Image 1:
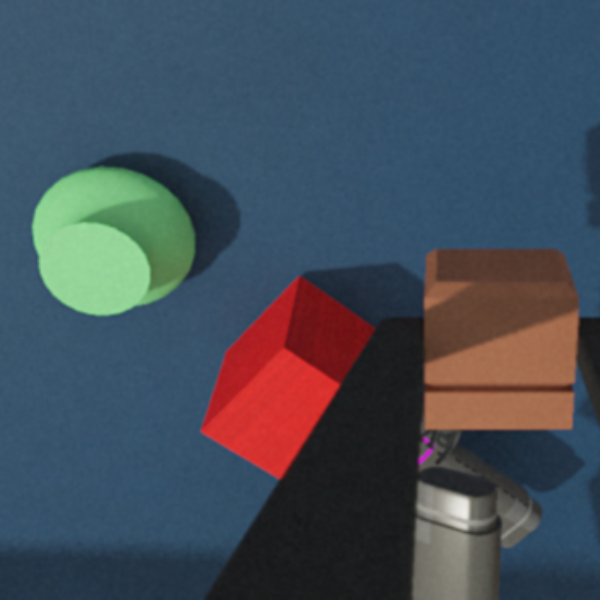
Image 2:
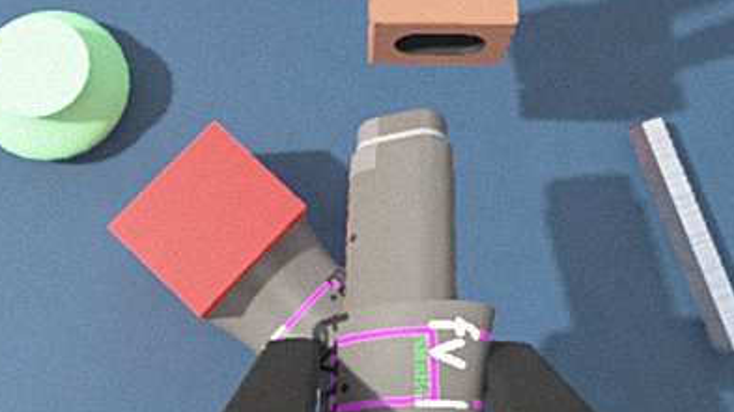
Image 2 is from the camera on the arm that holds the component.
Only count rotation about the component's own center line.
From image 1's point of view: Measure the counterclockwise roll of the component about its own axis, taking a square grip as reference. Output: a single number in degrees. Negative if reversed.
-26
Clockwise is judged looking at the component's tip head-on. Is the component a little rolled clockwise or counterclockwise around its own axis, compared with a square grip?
Clockwise
